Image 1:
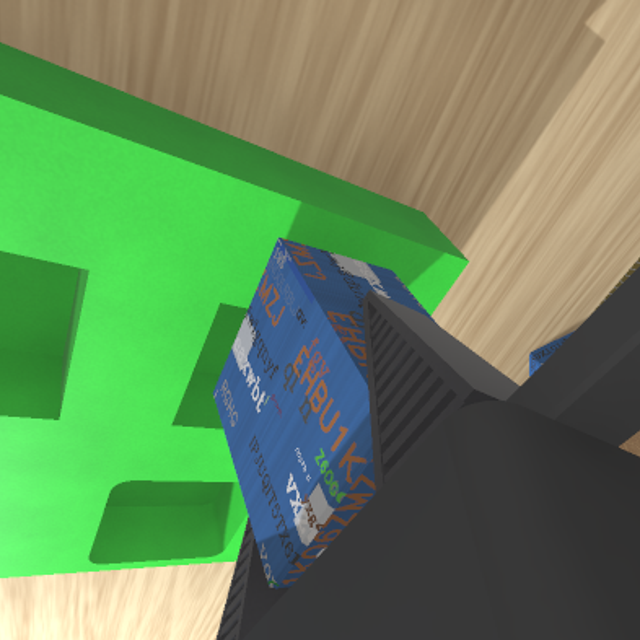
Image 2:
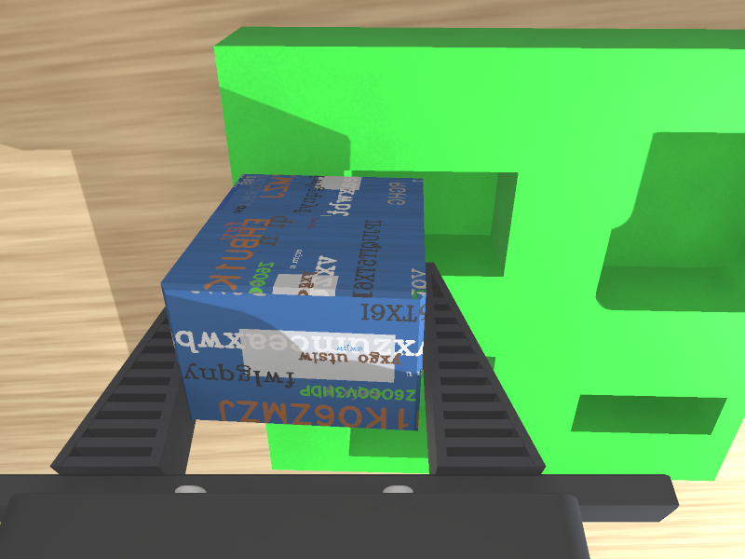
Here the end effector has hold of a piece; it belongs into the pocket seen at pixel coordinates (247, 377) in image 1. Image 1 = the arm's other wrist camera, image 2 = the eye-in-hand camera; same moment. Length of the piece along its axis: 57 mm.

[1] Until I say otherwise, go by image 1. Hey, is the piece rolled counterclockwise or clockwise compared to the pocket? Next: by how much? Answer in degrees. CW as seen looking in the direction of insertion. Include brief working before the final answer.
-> Across its leading end, its midline runs from (267, 393) to (336, 256)
Matched to the pocket, that would run from (267, 393) to (336, 256)
So it's rolled about 0°
Final answer: 0°
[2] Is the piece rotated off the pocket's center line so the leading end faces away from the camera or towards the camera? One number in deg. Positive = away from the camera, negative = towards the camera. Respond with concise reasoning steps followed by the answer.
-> Leading end at (298, 331)
30 mm back along its center line: (341, 413)
If it were straight, that would be at (336, 416)
The difference has a component of 0.9 px towards the camera
At about 2.75 px/mm, that's 0.9 / 2.75 = 0.3 mm
Its rear end leans asin(0.3 / 30) = 1° that way, so its leading end points away from the camera
Final answer: 1
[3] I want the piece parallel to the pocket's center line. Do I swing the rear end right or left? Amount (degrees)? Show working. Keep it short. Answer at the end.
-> Leading end at (298, 331)
30 mm back along its center line: (341, 413)
If it were straight, that would be at (336, 416)
The difference has a component of 5.9 px right
At about 4.53 px/mm, that's 5.9 / 4.53 = 1.3 mm
Its rear end leans asin(1.3 / 30) = 2° that way, so its leading end points left
Final answer: left, 2°
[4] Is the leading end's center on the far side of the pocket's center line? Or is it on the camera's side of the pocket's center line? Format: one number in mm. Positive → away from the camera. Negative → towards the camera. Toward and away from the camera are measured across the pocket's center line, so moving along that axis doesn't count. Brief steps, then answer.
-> Image 1: leading end at (298, 331), pocket at (247, 377)
Image 2: leading end at (334, 231), pocket at (427, 226)
Let g be the gap along the axis, d the offset away from image 1's camera, and s the offset to the right in image 1
s ≈ 17.7 mm
In image 1 it looks -7.7 mm out along the axis: 0.71 g + 0.7 d - 0.06 s = -7.7
In image 2 it looks -25.1 mm across the axis (right is positive): 0.88 d - 0.48 s = -25.1
Solving: g = 9.3 mm, d = -18.9 mm
Final answer: -18.9
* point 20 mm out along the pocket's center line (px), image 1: (262, 427)
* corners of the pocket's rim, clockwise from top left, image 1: (220, 302), (329, 325), (268, 432), (171, 425)
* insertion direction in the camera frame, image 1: [-0.30, -0.70, 0.65]
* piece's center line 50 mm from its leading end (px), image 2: (302, 342)
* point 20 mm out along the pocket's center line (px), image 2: (431, 261)
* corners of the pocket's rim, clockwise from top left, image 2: (343, 170), (518, 172), (503, 276), (346, 274)
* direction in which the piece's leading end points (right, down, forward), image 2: [0.07, -0.50, 0.86]
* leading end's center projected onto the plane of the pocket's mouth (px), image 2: (337, 217)
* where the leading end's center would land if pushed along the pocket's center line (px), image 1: (289, 310)
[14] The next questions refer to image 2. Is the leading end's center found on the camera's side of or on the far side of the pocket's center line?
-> camera's side
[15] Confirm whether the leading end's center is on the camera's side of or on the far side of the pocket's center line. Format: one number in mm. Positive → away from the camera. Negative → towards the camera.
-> -1.9
